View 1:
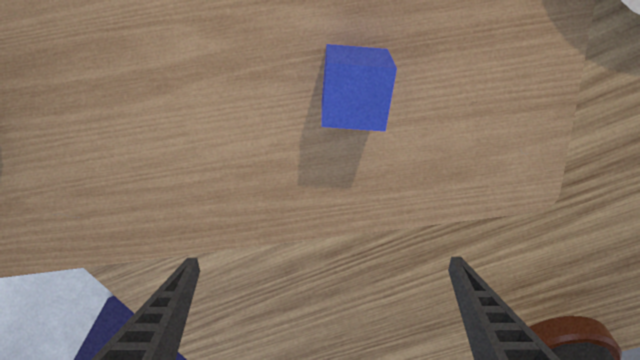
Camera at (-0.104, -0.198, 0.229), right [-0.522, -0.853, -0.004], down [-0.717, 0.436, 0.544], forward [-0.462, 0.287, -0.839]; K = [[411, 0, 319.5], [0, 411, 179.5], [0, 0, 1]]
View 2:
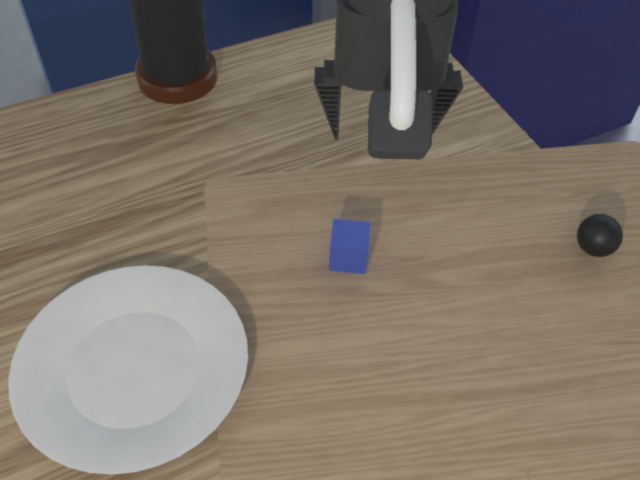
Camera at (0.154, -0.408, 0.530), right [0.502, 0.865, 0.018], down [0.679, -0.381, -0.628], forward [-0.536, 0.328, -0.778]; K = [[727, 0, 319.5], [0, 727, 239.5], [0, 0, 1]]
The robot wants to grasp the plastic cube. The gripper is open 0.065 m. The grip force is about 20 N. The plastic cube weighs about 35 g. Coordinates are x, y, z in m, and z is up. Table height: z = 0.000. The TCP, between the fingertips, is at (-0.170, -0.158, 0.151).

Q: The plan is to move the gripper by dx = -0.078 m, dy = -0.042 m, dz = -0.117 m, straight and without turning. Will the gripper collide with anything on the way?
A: No.
